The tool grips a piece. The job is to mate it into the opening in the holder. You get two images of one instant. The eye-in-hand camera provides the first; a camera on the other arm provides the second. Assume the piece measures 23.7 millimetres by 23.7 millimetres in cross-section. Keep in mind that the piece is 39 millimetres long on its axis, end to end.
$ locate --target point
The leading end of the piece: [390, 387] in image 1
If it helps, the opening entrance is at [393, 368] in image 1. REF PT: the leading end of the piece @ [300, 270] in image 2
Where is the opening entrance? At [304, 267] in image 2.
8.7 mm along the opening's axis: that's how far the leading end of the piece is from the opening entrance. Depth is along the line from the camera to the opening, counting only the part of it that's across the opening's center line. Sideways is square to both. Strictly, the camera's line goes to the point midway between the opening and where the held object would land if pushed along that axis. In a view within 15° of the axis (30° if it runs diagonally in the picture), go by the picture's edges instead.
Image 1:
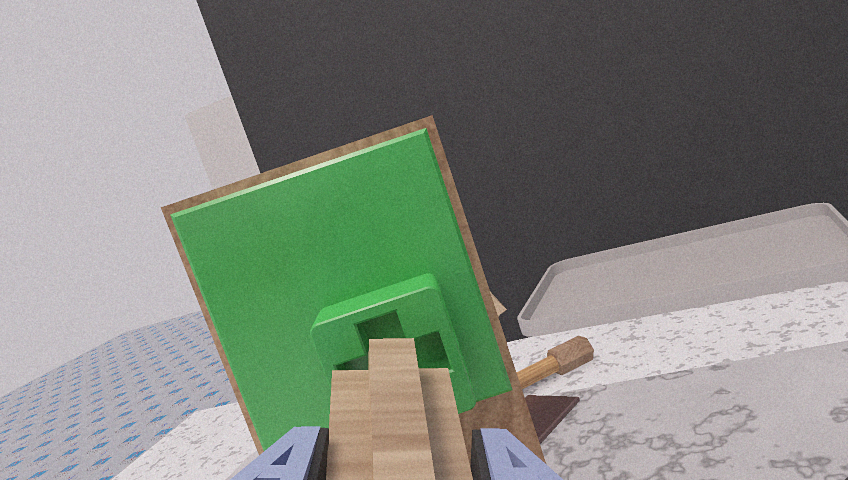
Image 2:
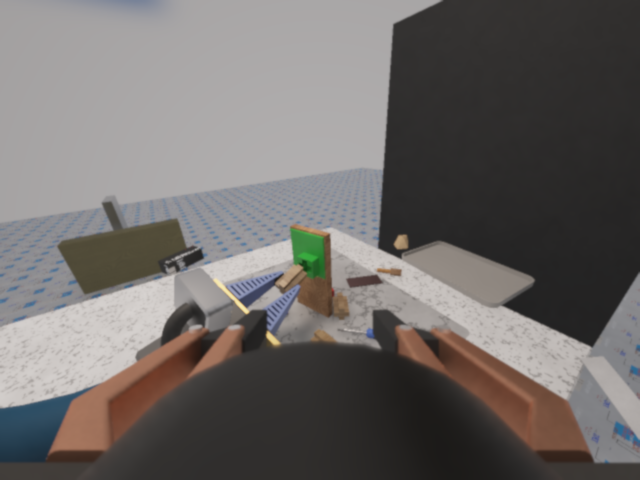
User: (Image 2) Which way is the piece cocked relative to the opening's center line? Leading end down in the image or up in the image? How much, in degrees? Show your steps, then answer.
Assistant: Leading end at [300, 270]
30 mm back along its center line: [286, 285]
If it were straight, that would be at [285, 280]
The difference has a component of 4.4 px down in the image
At about 0.74 px/mm, that's 4.4 / 0.74 = 5.9 mm
Its back end leans asin(5.9 / 30) = 11° that way, so its leading end points up in the image
Answer: 11° up
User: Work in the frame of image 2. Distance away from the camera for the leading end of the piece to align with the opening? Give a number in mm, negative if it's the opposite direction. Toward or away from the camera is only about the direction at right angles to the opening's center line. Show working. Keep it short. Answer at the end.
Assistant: Image 2: leading end at [300, 270], opening at [304, 267]
Image 1: leading end at [390, 387], opening at [393, 368]
Let g be the gap along the axis, d the offset away from image 2's camera, and s the offset downward in image 2
s ≈ 0.0 mm
In image 2 it looks 7.6 mm out along the axis: 0.79 g + 0.62 d = 7.6
In image 1 it looks 4.0 mm out along the axis: 0.33 g + 0.84 d + 0.43 s = 4.0
Solving: g = 8.5 mm, d = 1.4 mm
Answer: -1.4
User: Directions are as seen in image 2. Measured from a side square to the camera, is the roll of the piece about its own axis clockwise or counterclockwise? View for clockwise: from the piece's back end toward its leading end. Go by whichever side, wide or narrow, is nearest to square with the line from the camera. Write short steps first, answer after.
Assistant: Across its leading end, its midline runs from [294, 266] to [306, 275]
Square to the camera, that would run from [294, 264] to [306, 276]
So it's rolled about 23° counterclockwise
Answer: counterclockwise
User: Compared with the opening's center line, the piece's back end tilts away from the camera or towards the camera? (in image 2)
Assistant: away
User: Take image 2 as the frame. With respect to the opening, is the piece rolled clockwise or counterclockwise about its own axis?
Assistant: clockwise
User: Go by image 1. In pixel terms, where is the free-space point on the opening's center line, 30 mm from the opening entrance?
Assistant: [390, 426]
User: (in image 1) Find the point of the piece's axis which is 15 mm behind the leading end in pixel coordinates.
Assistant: [394, 436]
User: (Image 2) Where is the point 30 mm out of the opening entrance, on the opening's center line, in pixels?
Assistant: [290, 277]
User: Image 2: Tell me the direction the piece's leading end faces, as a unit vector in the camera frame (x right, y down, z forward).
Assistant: [0.59, -0.59, 0.55]
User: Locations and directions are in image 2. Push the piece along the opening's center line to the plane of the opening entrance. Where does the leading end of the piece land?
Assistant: [304, 267]
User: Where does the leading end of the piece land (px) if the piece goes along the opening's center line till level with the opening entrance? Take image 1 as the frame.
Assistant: [391, 372]
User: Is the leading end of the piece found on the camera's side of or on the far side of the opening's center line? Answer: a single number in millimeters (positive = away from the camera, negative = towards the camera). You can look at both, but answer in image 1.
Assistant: 1.1
